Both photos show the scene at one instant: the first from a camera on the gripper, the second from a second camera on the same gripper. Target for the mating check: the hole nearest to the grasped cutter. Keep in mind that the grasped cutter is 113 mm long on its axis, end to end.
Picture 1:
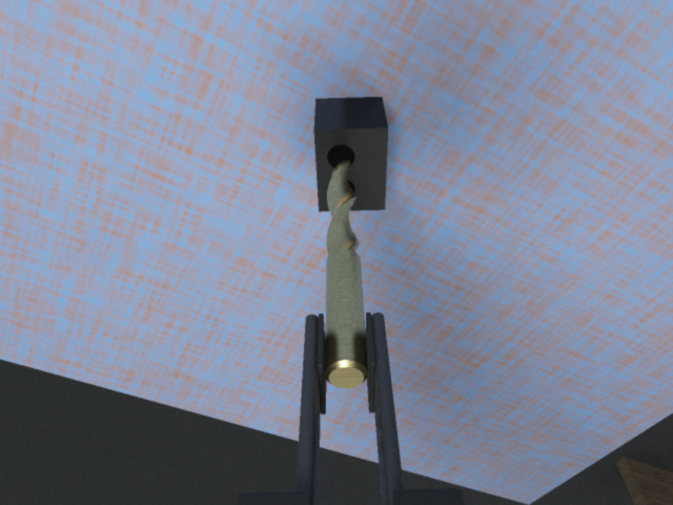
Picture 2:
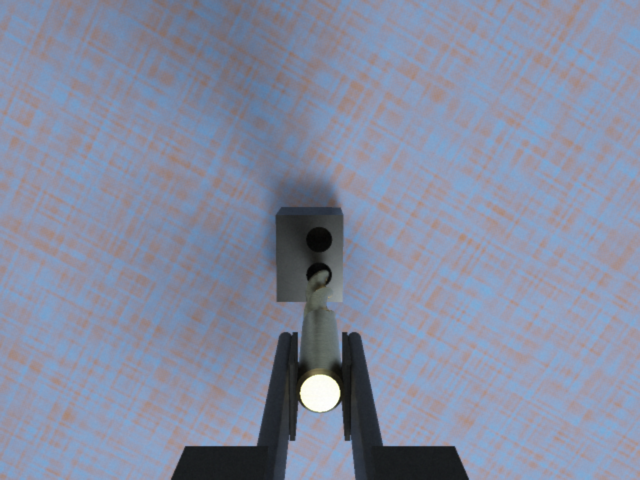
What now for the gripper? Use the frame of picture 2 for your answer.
It's lined up and straight, so slide it straight in.
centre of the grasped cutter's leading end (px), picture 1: [341, 170]
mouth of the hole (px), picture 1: [341, 157]
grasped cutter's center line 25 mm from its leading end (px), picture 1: [341, 201]
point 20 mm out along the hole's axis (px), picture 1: [341, 179]
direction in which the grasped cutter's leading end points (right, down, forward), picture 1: [-0.01, -0.63, 0.78]
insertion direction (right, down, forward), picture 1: [-0.01, -0.63, 0.78]
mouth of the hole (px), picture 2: [319, 274]
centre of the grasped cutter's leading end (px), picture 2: [319, 280]
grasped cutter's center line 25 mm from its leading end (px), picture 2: [319, 295]
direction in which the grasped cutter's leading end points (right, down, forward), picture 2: [0.00, -0.17, 0.99]
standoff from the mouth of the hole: 12 mm
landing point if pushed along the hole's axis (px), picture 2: [319, 274]
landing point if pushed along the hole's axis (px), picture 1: [340, 157]
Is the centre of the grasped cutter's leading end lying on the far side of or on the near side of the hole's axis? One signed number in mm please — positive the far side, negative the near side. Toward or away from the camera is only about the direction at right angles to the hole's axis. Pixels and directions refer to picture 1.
0
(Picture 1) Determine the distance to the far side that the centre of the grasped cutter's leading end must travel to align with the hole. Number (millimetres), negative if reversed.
0
